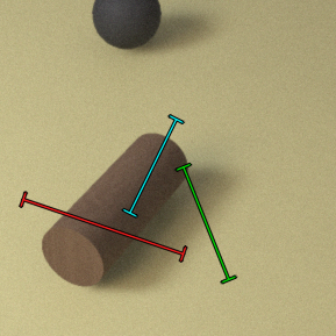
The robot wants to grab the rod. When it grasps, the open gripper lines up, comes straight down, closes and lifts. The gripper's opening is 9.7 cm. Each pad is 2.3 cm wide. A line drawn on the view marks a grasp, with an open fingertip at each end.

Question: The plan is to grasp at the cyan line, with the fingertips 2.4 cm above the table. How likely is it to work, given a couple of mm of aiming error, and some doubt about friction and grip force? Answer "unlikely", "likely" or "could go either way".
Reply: unlikely
